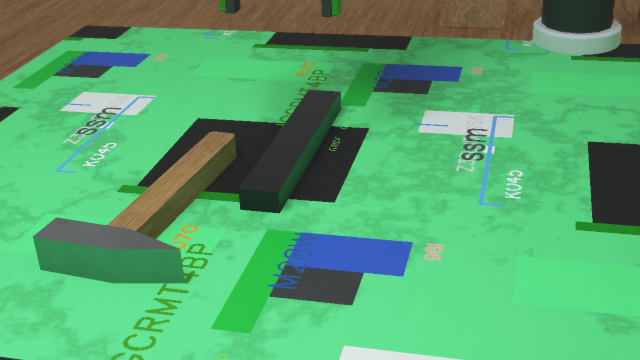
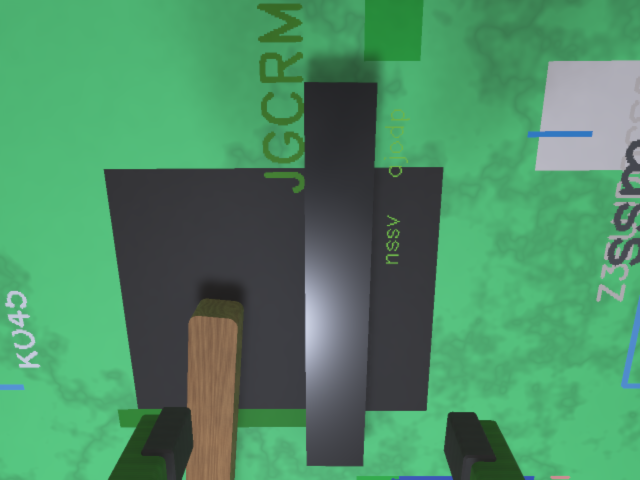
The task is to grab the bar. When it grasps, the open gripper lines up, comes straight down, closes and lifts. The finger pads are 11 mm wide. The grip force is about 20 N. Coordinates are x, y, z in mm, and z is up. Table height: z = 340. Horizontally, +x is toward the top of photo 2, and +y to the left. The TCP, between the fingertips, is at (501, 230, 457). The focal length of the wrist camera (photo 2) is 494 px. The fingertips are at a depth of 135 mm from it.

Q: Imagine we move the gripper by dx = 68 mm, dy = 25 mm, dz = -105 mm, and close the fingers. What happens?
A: A finger hits the bar on the way in.

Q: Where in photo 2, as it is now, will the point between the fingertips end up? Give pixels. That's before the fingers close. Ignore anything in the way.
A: (263, 135)
